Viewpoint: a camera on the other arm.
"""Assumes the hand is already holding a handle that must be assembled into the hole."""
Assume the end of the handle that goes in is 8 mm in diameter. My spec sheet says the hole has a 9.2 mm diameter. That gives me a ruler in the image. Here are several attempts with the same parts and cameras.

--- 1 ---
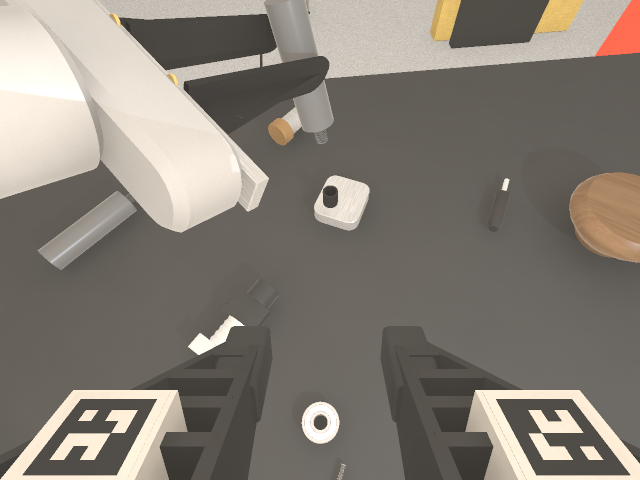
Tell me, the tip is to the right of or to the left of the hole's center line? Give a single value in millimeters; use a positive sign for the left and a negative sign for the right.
5.1
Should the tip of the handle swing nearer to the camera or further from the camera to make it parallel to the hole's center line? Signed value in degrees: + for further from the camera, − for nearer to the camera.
12.1
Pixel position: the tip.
(322, 140)
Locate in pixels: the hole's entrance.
(330, 191)

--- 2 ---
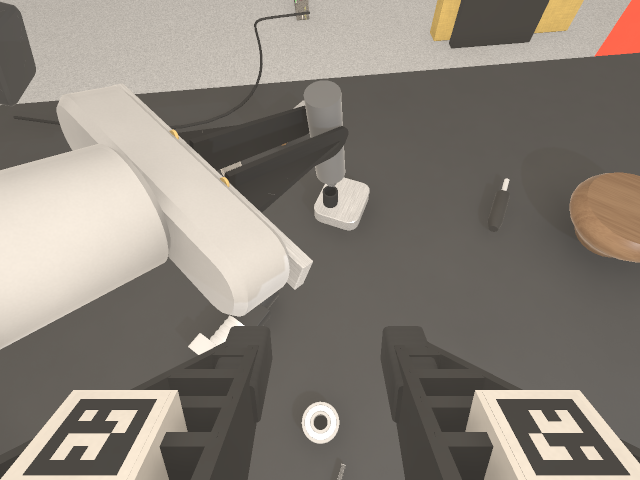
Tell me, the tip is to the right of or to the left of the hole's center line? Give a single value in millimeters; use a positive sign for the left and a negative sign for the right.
-1.1
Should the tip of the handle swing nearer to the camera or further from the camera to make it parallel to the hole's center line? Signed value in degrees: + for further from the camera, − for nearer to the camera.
-5.3
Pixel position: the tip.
(331, 182)
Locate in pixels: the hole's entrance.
(330, 191)

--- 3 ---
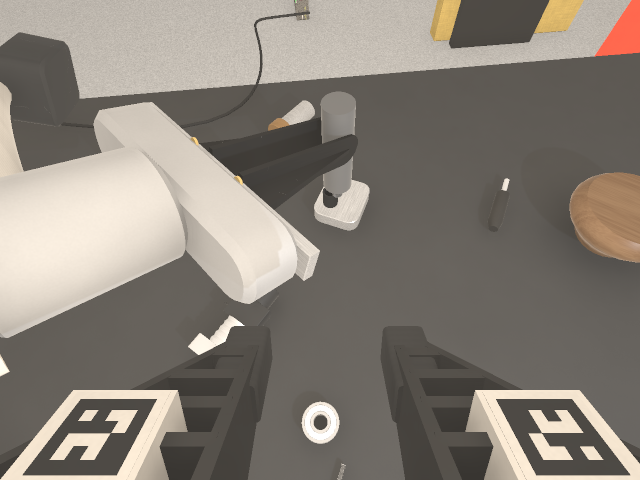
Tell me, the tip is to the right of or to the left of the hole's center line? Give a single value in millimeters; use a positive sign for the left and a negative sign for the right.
-5.3
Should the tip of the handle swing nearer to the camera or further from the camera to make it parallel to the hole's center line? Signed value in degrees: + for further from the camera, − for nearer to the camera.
0.4
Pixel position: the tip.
(337, 193)
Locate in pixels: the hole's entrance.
(330, 191)

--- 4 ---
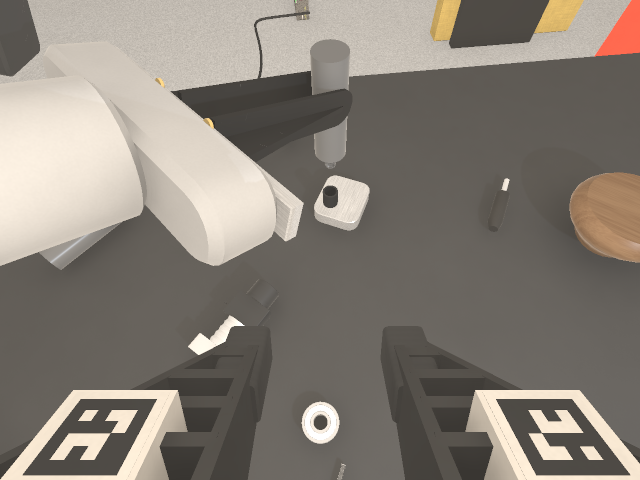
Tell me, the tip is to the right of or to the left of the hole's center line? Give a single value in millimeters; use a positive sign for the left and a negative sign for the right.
0.0
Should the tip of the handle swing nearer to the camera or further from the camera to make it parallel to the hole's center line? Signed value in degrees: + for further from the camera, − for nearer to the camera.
0.0
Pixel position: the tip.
(330, 164)
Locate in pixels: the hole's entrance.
(330, 191)

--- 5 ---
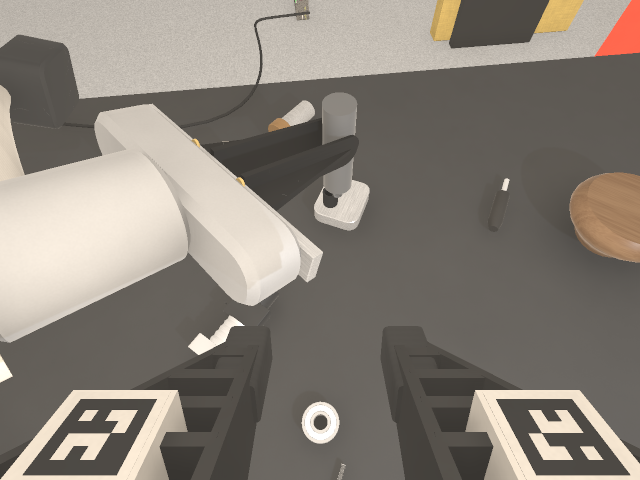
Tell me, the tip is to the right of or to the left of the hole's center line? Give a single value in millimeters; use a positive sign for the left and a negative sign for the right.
-5.4
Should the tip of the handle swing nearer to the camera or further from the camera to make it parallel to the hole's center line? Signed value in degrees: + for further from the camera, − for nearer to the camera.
0.0
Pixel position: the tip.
(337, 194)
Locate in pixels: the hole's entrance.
(330, 191)

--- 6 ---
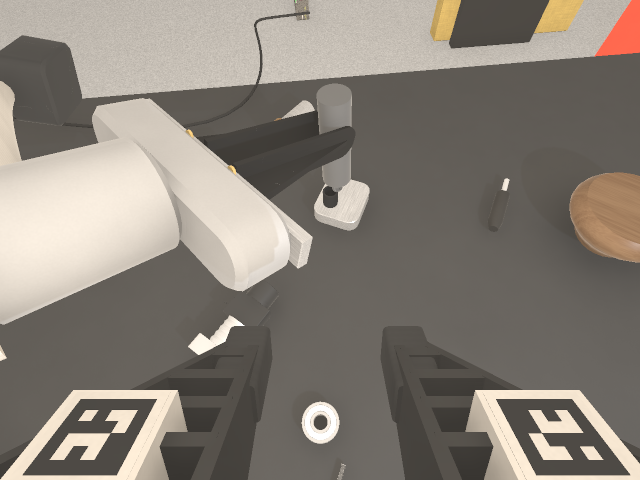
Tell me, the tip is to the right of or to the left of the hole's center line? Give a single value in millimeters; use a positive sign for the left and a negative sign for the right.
-5.2
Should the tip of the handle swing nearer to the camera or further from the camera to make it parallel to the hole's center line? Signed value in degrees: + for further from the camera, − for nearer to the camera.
0.8
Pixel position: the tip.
(337, 188)
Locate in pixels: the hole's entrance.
(330, 191)
